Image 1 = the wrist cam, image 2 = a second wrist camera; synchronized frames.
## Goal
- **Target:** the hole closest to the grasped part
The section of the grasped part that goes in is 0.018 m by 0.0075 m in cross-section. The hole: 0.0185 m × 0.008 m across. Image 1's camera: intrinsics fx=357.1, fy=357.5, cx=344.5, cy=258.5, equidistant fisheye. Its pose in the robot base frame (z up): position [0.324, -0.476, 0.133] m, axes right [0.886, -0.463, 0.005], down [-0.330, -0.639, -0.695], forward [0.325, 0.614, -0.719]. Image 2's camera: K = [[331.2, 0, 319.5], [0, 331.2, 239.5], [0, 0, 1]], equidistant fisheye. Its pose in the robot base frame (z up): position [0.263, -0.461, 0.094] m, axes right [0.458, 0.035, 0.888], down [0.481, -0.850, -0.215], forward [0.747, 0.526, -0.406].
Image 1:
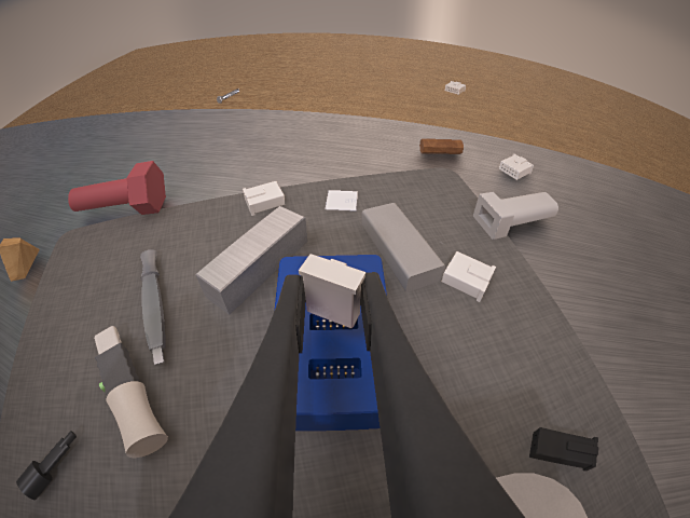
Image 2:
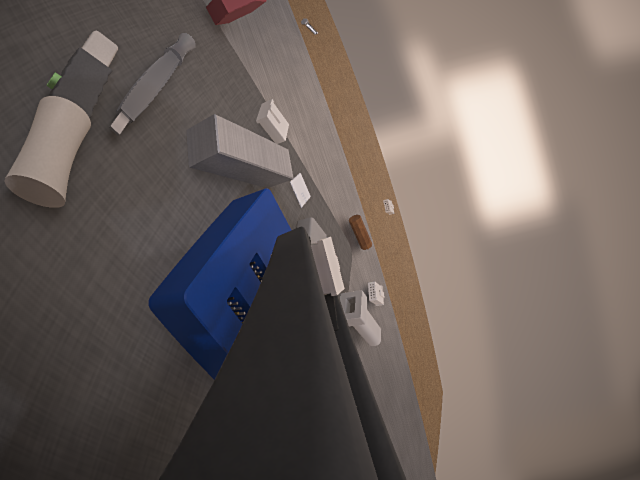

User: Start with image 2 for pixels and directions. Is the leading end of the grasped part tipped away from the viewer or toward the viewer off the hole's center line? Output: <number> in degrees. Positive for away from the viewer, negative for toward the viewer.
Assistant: 0
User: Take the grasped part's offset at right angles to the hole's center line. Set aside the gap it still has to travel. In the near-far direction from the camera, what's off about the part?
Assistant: It's too near the camera.
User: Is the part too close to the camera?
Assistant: Yes.
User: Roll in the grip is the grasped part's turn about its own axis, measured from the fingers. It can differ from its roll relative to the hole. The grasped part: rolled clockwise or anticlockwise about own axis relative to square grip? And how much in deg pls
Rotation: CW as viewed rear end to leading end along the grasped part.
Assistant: 27° clockwise
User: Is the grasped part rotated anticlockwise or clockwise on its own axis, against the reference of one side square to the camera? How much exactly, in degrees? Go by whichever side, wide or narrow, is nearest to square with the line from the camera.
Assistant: 8° anticlockwise
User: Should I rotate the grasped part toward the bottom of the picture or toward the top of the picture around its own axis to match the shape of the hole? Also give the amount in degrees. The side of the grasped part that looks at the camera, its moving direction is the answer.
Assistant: 26° down
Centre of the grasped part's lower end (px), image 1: (333,312)
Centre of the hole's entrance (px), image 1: (333,321)
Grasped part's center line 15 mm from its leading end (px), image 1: (332,285)
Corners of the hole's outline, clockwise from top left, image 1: (309,313), (357,311), (358,329), (309,330)
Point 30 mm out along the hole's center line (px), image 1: (331,267)
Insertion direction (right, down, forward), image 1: [0.00, 0.70, 0.72]
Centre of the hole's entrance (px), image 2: (264,276)
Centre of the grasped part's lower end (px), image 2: (280,275)
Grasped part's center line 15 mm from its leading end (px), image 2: (316,268)
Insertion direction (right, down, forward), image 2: [-0.89, 0.21, 0.41]
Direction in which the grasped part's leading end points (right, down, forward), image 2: [-0.89, 0.21, 0.41]
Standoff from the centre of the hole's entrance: 8.6 mm
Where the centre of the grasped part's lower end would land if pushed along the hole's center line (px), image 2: (262,279)
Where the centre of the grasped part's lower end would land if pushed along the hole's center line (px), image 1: (333,325)
